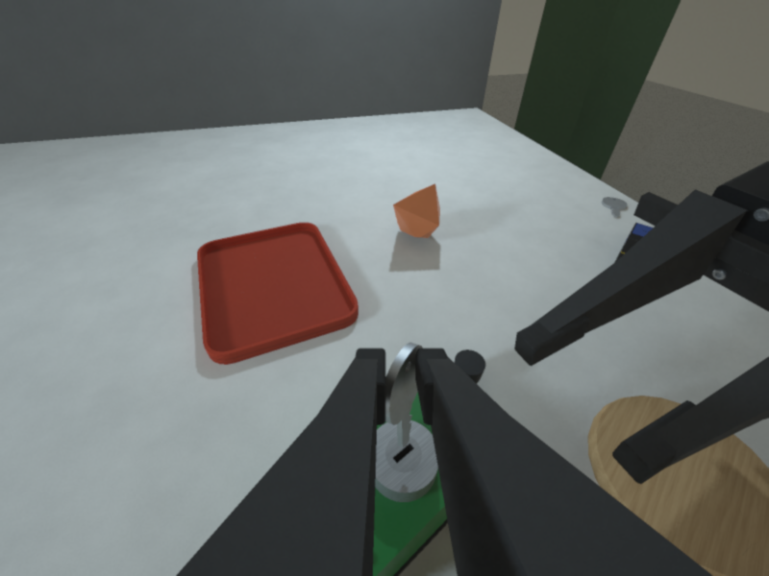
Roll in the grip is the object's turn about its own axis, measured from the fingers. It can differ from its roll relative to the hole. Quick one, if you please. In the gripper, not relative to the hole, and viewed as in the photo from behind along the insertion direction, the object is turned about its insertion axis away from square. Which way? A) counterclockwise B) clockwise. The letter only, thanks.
B
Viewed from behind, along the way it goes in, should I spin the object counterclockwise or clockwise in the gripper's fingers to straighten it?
counterclockwise
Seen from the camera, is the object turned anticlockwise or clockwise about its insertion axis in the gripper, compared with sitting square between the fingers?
Clockwise
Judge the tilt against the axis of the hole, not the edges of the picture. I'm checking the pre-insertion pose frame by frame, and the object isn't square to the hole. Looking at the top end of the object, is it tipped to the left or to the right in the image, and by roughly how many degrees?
To the left, about 5°
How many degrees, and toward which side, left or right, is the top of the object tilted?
5 degrees, left
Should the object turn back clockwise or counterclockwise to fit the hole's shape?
clockwise
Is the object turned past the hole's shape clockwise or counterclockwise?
counterclockwise
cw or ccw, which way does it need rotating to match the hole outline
cw
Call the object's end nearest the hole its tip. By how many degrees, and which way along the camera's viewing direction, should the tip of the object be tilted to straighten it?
9° away from the camera
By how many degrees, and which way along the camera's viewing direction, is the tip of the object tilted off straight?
9° toward the camera
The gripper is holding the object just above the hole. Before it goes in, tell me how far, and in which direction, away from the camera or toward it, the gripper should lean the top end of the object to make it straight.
9 degrees, toward the camera
